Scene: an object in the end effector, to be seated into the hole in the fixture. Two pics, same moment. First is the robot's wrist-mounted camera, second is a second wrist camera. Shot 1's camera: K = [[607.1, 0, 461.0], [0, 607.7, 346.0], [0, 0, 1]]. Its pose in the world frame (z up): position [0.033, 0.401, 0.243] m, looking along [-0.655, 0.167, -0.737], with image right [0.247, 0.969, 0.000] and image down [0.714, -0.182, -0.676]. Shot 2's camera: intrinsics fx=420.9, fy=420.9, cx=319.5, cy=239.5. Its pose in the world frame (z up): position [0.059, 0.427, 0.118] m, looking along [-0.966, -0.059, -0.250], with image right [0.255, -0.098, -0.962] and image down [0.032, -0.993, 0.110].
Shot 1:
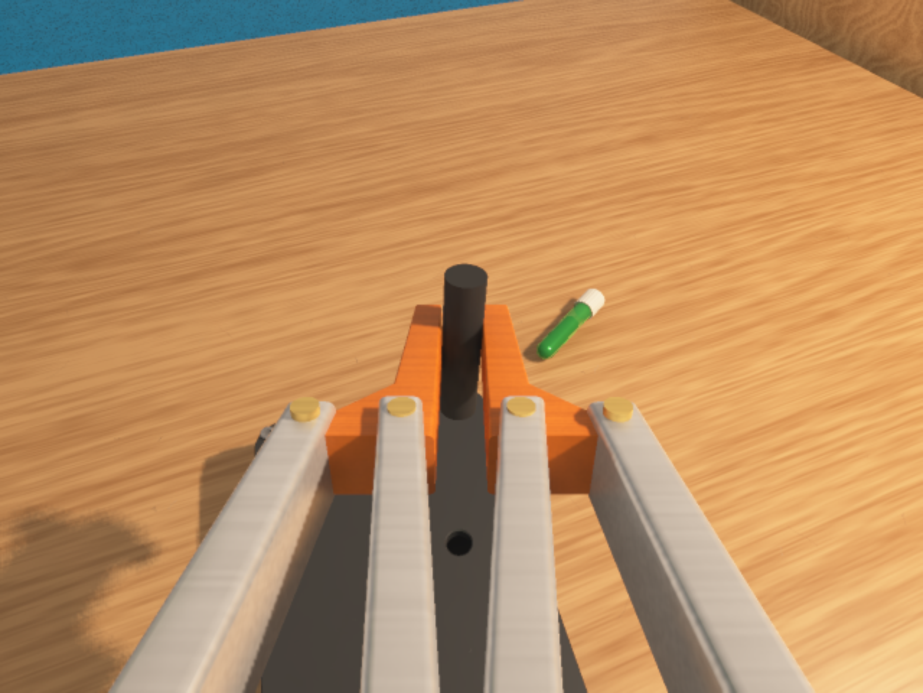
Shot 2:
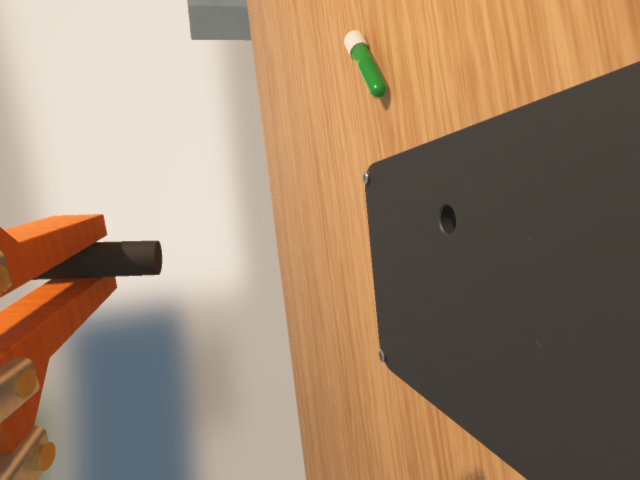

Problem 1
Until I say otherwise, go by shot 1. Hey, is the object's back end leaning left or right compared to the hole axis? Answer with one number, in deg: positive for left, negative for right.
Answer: -3

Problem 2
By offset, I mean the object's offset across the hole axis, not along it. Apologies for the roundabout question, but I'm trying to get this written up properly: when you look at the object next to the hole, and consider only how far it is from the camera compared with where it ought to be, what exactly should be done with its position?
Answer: Move it farther from the camera

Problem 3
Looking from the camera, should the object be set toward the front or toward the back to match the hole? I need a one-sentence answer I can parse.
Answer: It should be set toward the back.

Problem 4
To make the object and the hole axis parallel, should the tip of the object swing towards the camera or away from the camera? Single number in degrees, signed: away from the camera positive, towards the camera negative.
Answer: 7

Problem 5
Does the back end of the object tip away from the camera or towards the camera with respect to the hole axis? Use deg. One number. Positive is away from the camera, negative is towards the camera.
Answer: 7

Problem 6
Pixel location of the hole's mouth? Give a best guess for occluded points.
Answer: [458, 542]

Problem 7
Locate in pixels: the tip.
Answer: [457, 406]

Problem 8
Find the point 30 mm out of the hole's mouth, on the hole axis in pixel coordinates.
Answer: [458, 498]

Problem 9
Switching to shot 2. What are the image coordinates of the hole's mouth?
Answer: [446, 219]

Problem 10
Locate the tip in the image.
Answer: [158, 257]

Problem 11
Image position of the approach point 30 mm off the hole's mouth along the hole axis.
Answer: [353, 230]

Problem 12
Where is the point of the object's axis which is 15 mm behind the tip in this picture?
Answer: [92, 259]

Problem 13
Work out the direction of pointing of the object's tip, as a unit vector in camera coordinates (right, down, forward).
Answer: [0.99, -0.03, 0.15]

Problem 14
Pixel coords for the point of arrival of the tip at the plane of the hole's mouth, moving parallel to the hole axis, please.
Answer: [456, 223]

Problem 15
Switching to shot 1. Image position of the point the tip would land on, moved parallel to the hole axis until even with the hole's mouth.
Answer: [458, 556]
